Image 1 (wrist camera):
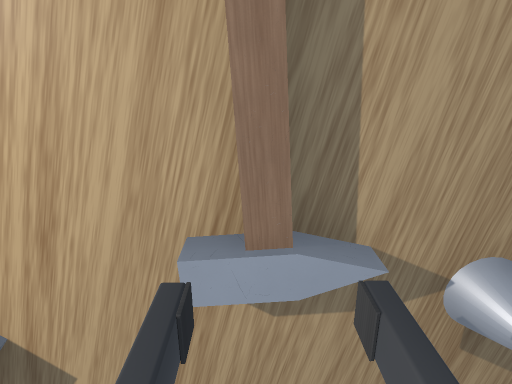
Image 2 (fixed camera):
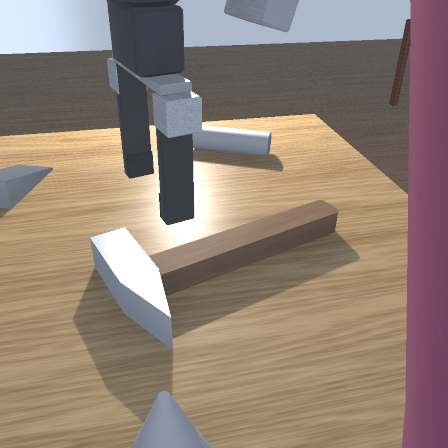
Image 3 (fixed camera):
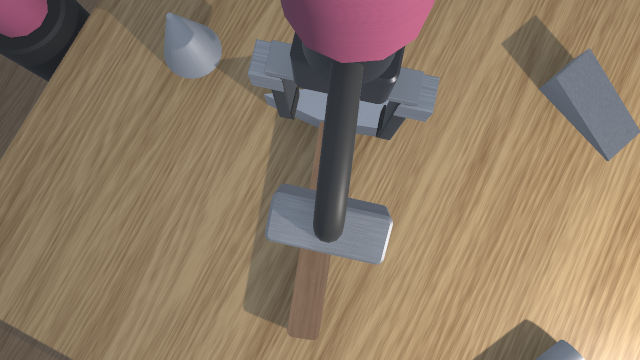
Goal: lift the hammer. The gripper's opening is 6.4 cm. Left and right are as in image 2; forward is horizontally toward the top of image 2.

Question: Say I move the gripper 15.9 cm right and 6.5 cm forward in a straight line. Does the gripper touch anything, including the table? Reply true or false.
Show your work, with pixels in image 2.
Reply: Path of the gripper's tip: (156, 193) to (352, 159)
Height above the table: 8.6 cm to 8.6 cm
Nothing is in the way.
Answer: false
